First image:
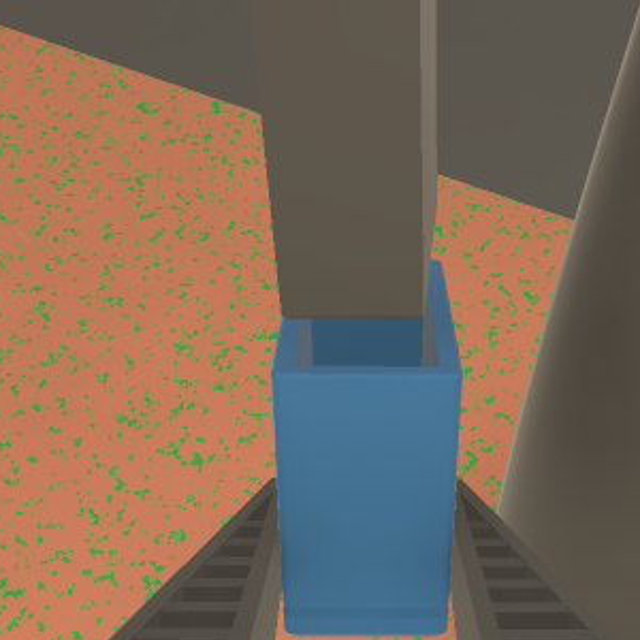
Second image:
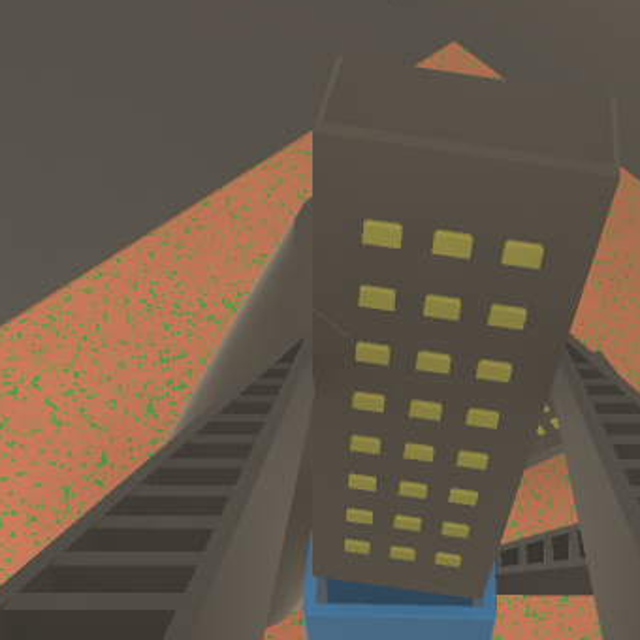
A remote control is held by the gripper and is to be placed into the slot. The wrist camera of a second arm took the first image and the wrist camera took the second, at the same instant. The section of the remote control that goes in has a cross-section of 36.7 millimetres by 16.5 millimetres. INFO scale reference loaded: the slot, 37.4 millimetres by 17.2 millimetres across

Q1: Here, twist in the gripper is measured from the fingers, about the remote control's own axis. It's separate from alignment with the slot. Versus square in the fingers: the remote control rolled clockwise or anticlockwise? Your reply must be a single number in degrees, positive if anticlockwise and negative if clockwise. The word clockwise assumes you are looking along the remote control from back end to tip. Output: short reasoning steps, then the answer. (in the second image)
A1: Across its tip, its midline runs from (323, 544) to (479, 566)
Square in the fingers, that would run from (322, 551) to (479, 559)
So it's rolled about 6° clockwise
=> -6
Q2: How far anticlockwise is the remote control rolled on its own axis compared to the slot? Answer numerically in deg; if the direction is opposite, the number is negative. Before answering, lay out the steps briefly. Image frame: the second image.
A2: Across its tip, its midline runs from (323, 544) to (479, 566)
Matched to the slot, that would run from (322, 550) to (479, 559)
So it's rolled about 6° clockwise
=> -6
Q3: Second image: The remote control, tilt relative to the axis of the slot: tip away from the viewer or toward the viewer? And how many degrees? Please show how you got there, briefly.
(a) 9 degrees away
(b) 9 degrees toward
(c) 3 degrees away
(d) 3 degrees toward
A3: Tip at (401, 555)
50 mm back along its center line: (422, 422)
If it were straight, that would be at (405, 410)
The difference has a component of 10.7 px toward the viewer
At about 4.33 px/mm, that's 10.7 / 4.33 = 2.5 mm
Its back end leans asin(2.5 / 50) = 3° that way, so its tip points away from the viewer
=> c
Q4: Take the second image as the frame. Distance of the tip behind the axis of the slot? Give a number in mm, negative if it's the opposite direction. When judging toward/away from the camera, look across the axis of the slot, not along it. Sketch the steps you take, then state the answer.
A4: The second image: tip at (401, 555), slot at (401, 570)
The first image: tip at (367, 261), slot at (367, 308)
Let g be the gap along the axis, d the offset away from the second image's camera, and s the offset to the right in the second image
s ≈ 0.0 mm
In the second image it looks 3.2 mm out along the axis: 0.49 g + 0.87 d = 3.2
In the first image it looks 6.0 mm out along the axis: 0.93 g - 0.36 s = 6.0
Solving: g = 6.5 mm, d = 0.0 mm
=> 0.0
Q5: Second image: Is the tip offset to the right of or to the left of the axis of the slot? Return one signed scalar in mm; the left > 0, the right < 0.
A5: 0.0
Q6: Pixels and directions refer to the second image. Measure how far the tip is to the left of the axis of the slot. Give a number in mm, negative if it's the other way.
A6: 0.0
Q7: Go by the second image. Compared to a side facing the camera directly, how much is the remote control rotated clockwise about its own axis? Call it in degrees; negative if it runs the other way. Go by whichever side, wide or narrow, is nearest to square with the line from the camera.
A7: -1
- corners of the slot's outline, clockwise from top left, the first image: (310, 262), (425, 263), (440, 366), (294, 365)
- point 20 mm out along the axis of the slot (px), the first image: (368, 153)
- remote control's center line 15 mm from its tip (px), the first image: (362, 142)
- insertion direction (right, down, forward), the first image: [-0.01, 0.85, 0.53]
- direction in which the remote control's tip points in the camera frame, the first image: [0.04, 0.81, 0.59]
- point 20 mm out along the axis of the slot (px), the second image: (402, 521)
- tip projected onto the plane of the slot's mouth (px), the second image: (401, 570)
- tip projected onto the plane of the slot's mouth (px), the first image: (367, 308)
